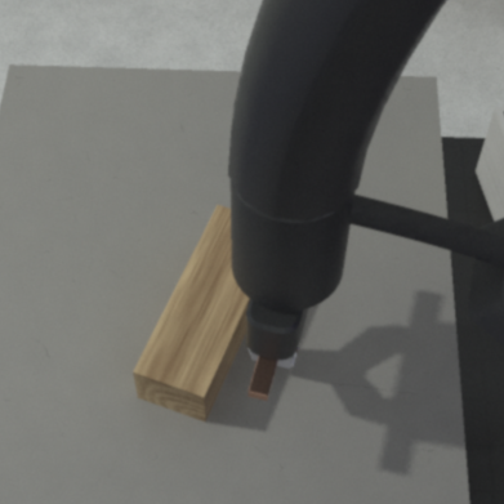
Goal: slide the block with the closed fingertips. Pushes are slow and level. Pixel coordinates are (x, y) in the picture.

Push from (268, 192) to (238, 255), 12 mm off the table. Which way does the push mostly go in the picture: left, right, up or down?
down

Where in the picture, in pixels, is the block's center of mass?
(211, 309)

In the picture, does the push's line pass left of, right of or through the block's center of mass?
Through it

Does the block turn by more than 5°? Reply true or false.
false
